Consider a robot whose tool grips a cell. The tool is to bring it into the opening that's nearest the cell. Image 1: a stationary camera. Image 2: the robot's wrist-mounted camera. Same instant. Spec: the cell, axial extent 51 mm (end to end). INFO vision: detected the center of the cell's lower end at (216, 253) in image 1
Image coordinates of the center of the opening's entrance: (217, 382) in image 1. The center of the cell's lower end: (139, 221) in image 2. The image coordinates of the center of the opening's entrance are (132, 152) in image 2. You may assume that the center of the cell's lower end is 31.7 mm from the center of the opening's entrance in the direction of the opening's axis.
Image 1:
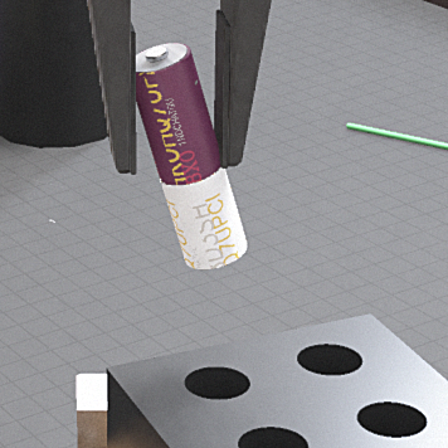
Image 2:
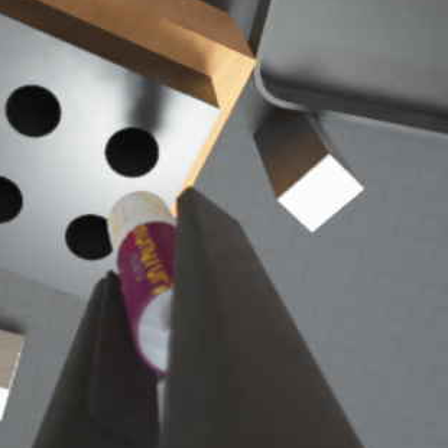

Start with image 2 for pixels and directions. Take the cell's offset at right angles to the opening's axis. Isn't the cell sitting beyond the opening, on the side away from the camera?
Yes
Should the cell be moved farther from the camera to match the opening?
No
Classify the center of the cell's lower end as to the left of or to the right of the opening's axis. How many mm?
Right, 3.4 mm
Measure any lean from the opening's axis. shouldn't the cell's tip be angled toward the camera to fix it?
yes
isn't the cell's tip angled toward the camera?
no
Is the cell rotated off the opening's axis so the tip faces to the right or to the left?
Left
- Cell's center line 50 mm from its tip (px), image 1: (157, 57)
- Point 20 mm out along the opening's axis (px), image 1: (218, 307)
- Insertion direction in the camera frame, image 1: [0.06, 0.88, 0.46]
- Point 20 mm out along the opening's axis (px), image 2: (128, 187)
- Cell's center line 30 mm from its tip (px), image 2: (160, 274)
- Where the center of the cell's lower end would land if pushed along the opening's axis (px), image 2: (143, 161)
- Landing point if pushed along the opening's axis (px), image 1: (213, 374)
